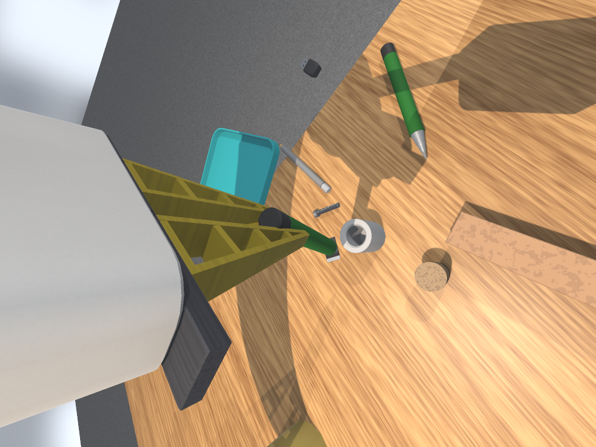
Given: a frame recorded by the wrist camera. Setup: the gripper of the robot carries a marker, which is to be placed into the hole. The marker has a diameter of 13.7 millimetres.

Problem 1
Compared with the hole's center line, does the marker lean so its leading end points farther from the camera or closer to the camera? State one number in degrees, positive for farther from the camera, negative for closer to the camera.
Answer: 14
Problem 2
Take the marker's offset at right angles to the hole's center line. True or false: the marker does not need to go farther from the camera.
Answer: True
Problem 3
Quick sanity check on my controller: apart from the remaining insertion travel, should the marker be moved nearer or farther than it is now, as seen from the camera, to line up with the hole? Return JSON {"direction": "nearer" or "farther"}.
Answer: {"direction": "nearer"}
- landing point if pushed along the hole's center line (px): (343, 250)
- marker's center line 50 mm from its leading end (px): (320, 243)
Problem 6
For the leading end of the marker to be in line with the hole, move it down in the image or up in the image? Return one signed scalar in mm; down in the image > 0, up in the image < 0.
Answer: -15
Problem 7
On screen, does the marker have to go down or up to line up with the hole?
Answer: Up
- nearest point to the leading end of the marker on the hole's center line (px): (349, 235)
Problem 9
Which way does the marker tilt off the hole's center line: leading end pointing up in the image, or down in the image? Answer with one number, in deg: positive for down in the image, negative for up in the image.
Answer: 8
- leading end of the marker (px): (337, 251)
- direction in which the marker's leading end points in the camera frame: [0.40, 0.21, 0.89]
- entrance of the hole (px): (354, 235)
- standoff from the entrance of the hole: 11 mm
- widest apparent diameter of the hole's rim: 21 px
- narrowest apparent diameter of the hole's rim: 19 px
